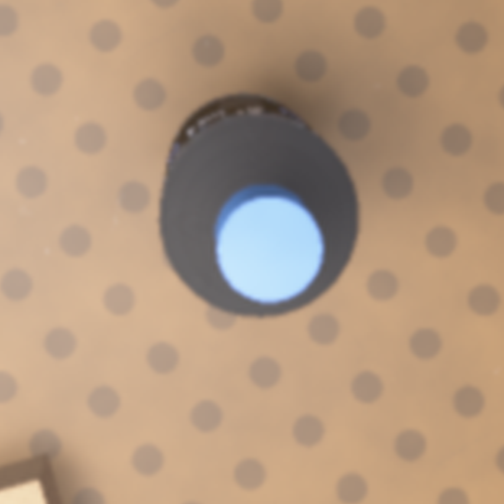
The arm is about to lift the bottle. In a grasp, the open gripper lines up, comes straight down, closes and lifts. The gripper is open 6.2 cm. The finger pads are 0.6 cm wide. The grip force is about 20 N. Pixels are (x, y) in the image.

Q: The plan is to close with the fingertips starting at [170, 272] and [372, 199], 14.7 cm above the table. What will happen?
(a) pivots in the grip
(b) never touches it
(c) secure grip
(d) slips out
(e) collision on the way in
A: c
